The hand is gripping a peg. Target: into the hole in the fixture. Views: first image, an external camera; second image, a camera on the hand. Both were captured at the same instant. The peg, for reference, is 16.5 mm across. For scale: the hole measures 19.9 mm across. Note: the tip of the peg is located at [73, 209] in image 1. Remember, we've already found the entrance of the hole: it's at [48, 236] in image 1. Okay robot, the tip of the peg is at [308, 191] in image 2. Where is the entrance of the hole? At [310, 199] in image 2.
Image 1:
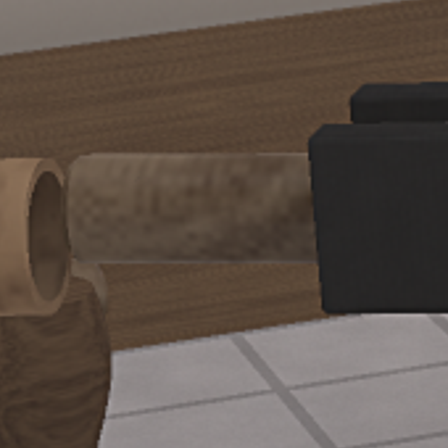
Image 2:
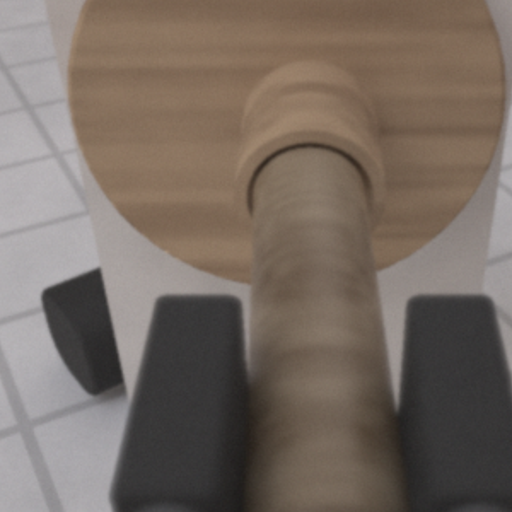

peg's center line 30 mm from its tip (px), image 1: [264, 208]
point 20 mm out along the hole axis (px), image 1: [173, 233]
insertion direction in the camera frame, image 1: [-0.96, 0.06, 0.27]
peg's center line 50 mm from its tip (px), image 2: [323, 451]
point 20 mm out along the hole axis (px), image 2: [310, 276]
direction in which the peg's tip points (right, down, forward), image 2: [-0.04, -0.67, 0.74]
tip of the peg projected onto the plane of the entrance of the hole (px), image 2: [308, 176]
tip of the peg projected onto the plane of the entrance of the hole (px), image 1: [45, 210]
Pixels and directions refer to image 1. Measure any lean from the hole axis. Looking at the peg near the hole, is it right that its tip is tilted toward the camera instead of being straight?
Yes
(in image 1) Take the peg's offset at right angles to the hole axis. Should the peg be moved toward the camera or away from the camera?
away from the camera
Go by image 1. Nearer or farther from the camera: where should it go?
farther
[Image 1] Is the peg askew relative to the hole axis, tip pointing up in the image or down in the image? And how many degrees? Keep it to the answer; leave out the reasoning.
up, 1°
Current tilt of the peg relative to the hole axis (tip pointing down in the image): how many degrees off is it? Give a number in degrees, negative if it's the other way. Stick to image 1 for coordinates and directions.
-1
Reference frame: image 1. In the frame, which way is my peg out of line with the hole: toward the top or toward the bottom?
top
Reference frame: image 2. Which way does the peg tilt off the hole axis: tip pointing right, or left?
left
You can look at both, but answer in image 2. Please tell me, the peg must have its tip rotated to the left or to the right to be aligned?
To the right.
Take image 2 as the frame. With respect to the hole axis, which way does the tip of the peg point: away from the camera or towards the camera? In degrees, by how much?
towards, 1°
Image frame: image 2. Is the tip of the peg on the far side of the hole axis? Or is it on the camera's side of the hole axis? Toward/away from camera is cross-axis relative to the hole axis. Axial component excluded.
camera's side
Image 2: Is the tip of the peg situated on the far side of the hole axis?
no
